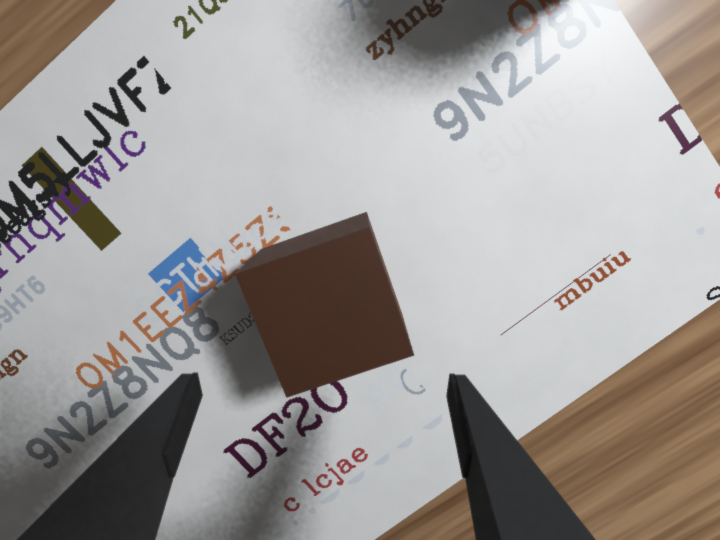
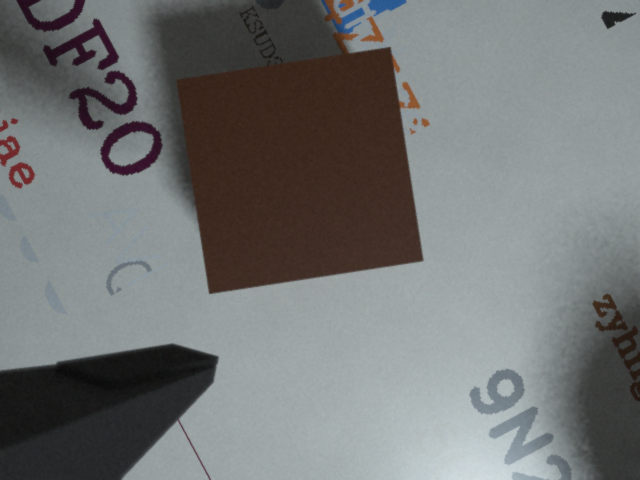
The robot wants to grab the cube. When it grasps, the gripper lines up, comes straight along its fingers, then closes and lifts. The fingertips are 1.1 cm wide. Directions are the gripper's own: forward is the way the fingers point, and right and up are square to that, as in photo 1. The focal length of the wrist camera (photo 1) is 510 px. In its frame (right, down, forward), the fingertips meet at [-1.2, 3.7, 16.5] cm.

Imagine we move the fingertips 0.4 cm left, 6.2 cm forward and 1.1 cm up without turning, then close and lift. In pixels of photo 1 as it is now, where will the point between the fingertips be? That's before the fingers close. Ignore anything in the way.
[322, 256]

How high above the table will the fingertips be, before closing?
4.0 cm

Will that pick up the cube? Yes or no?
Yes
